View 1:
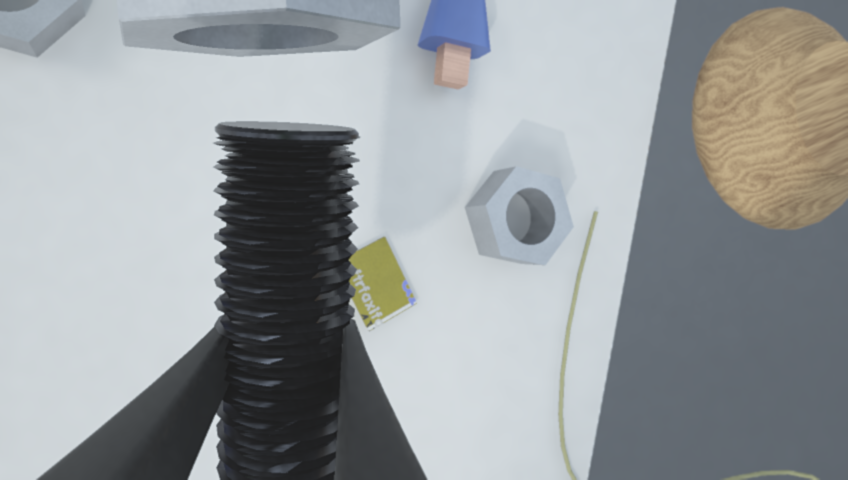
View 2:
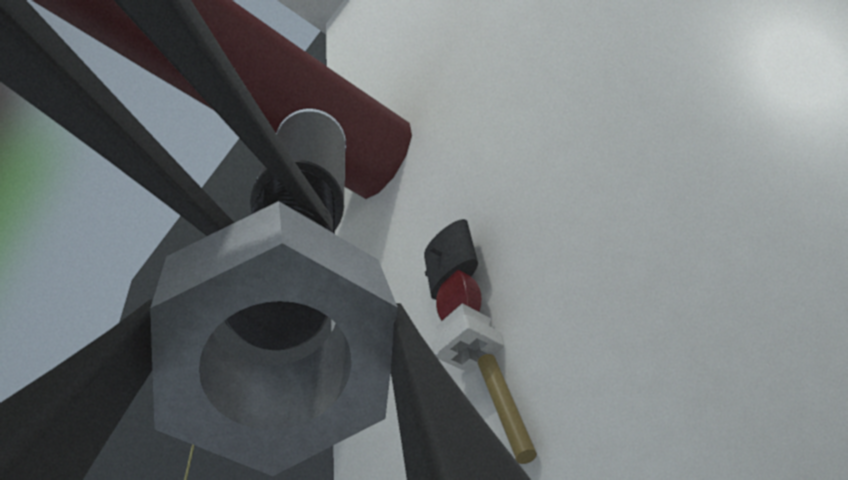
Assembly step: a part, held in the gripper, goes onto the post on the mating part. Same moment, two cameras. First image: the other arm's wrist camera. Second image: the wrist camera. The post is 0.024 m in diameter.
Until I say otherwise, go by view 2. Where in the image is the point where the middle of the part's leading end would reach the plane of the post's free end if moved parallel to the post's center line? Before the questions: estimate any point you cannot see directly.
(280, 281)
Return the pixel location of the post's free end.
(275, 304)
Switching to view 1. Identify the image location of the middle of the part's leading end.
(258, 38)
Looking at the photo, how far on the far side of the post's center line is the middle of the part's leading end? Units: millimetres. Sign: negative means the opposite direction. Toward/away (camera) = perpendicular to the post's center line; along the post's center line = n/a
-2.9
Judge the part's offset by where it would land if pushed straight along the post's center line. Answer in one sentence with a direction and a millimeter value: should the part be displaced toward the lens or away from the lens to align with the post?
It should be displaced 2.9 mm away from the lens.
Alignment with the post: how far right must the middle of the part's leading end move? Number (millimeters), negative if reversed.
4.7
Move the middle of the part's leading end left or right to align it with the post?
right
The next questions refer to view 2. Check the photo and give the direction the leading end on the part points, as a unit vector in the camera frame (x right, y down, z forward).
[-0.23, -0.37, 0.90]
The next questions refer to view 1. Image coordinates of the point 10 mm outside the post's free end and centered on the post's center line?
(289, 62)
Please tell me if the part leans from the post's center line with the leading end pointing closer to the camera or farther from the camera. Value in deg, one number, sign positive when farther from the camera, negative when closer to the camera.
-5
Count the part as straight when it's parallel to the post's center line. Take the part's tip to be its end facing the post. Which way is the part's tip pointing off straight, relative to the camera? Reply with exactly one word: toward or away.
toward
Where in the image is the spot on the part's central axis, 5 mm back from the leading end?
(255, 4)
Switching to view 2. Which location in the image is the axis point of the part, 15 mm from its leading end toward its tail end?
(276, 350)
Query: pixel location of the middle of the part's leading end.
(274, 310)
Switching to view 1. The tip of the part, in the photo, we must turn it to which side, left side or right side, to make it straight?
left
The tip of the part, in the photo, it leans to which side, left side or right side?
right
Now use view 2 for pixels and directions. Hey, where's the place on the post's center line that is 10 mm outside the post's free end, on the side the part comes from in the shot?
(270, 327)
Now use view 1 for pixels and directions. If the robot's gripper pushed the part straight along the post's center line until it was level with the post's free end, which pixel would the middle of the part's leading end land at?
(258, 125)
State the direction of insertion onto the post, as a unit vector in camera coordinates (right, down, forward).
[-0.06, 0.98, 0.21]
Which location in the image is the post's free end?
(288, 125)
